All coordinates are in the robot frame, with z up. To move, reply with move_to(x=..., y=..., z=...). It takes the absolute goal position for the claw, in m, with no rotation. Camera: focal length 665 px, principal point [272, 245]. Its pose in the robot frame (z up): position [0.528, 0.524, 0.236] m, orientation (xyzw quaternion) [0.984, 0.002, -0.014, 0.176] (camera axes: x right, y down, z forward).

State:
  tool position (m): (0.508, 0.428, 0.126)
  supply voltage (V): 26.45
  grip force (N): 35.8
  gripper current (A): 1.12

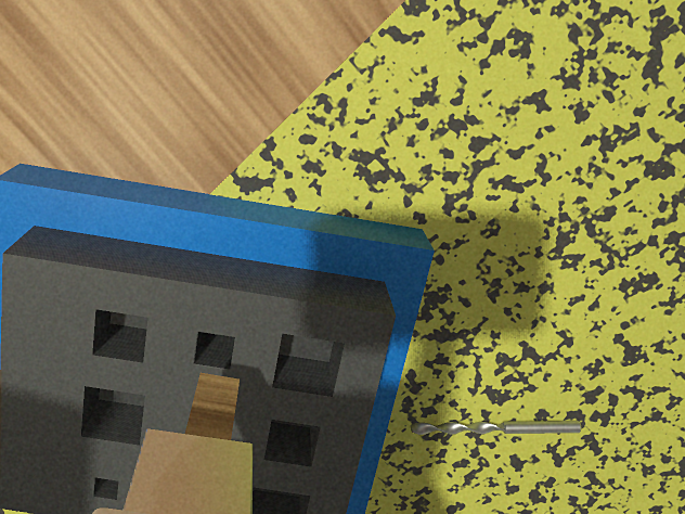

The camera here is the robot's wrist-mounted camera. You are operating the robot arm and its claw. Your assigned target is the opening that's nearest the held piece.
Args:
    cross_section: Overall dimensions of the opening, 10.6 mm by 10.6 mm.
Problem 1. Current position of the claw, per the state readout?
(0.508, 0.428, 0.126)
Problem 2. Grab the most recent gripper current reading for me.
1.12 A
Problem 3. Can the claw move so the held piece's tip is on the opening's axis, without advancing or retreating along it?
move_to(x=0.505, y=0.428, z=0.126)
